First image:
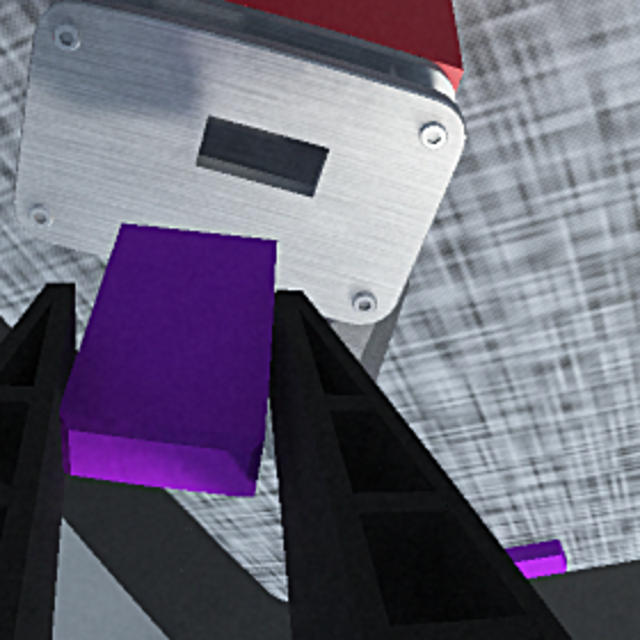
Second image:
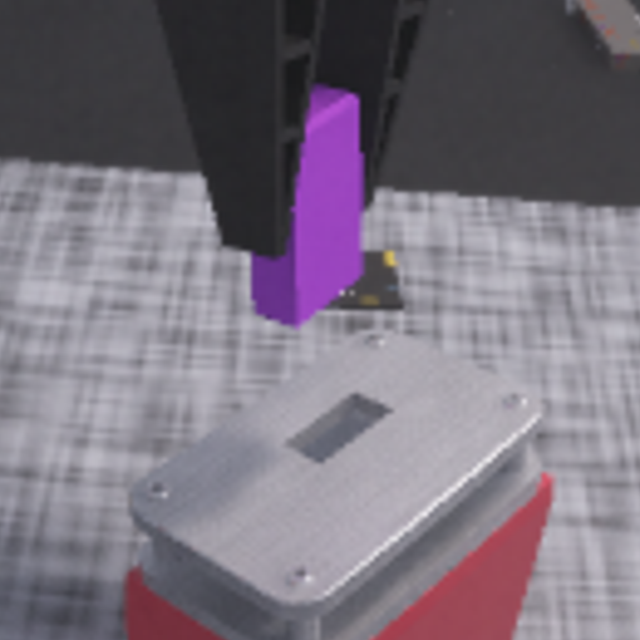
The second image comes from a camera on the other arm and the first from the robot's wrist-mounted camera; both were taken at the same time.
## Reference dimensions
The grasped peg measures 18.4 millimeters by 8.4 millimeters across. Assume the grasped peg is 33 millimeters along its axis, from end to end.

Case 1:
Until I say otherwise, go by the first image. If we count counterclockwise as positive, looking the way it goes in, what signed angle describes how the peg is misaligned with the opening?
9°
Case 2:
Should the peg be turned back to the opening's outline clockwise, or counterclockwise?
clockwise
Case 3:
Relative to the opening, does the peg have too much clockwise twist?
No.
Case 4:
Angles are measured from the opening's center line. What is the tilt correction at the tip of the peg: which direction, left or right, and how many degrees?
Right, 2°
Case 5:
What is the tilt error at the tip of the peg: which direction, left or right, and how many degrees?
Left, 2°
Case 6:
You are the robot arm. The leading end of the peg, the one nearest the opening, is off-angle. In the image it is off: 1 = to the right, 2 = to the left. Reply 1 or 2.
2
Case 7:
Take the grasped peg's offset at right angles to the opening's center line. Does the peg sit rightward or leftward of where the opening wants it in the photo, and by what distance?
Leftward, 5.5 mm
